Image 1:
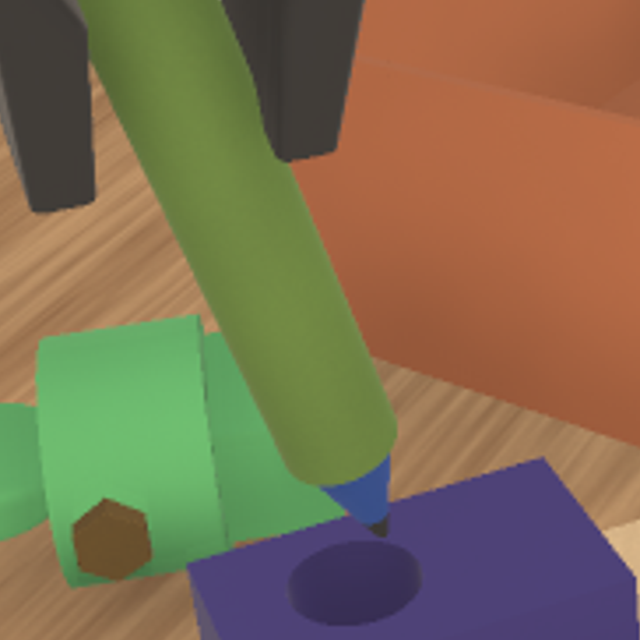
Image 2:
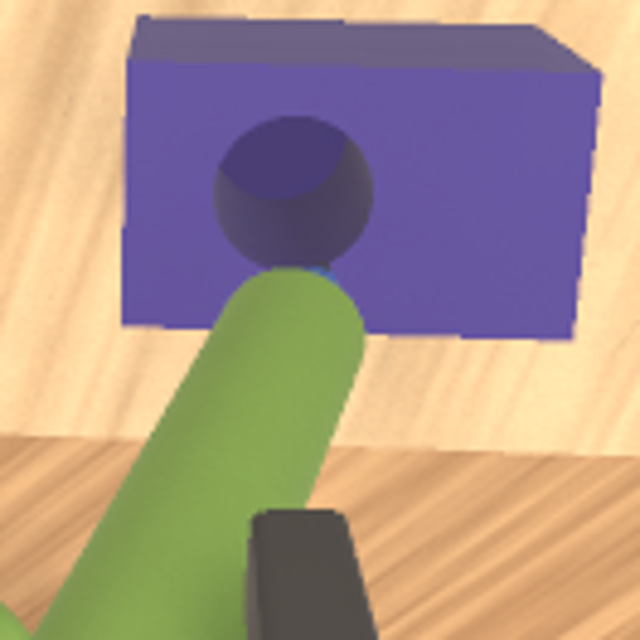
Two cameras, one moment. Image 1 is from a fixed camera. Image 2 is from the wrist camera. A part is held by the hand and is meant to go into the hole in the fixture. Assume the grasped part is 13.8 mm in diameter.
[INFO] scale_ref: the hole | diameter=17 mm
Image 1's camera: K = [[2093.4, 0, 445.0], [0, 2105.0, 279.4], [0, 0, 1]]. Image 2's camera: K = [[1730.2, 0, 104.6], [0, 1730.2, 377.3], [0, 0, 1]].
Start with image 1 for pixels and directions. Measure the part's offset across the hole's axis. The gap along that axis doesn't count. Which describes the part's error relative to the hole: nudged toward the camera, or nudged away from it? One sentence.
It's nudged toward the camera.
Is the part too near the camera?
Yes
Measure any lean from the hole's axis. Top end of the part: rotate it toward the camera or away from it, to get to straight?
Away
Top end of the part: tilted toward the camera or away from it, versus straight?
Toward
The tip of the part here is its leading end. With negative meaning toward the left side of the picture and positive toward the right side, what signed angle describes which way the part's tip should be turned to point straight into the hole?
-12°
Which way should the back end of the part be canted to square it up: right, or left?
It should be canted right.
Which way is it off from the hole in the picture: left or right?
Right
